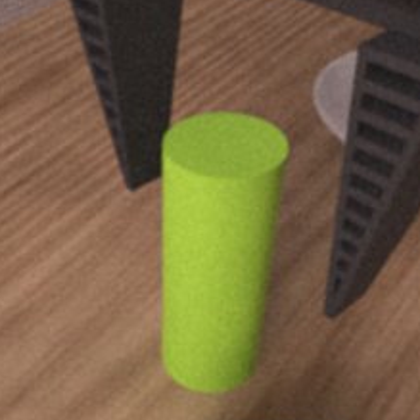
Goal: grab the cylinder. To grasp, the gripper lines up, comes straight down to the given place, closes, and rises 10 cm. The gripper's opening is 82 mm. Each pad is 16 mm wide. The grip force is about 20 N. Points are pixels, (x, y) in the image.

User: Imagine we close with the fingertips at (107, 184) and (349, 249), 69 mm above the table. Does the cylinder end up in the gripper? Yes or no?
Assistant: Yes
